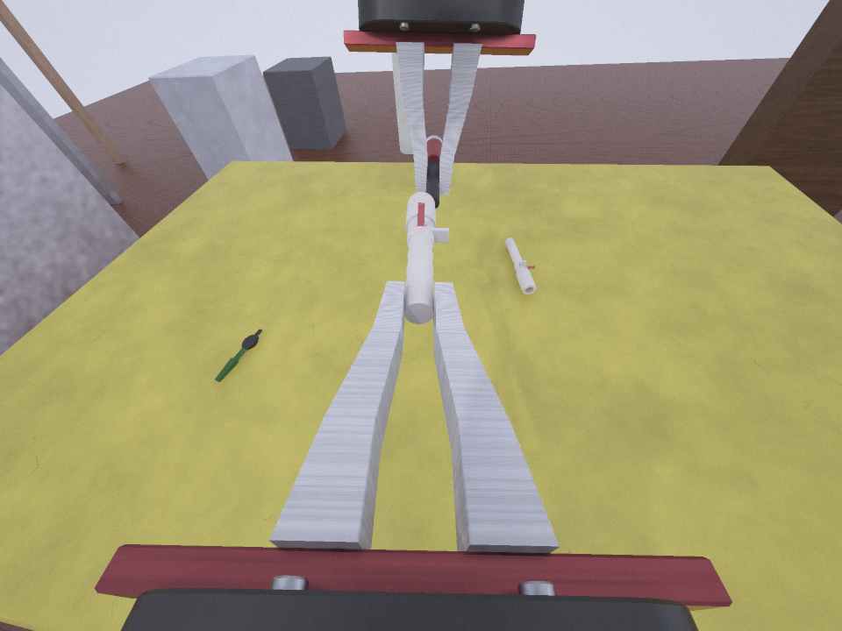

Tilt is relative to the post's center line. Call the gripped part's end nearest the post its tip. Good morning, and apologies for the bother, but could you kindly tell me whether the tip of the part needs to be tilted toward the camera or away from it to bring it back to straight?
Toward

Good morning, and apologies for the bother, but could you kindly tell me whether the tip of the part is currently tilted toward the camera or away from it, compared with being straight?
Away

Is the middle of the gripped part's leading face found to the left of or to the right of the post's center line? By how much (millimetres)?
Left, 5.7 mm

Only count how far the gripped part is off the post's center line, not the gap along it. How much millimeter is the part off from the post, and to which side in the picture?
5.7 mm to the left

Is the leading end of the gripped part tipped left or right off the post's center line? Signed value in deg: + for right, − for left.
-2
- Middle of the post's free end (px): (432, 203)
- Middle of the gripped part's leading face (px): (421, 205)
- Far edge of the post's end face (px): (431, 209)
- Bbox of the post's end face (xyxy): [425, 196, 439, 209]
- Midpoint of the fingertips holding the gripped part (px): (419, 297)
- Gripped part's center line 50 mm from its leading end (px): (420, 259)
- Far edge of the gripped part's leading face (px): (420, 218)
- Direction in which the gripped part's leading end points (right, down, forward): [0.01, -0.68, 0.73]
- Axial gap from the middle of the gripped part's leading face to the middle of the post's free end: 3.6 mm
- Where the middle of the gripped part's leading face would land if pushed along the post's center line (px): (421, 202)
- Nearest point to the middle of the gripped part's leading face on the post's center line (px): (432, 206)
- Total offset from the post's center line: 5.7 mm
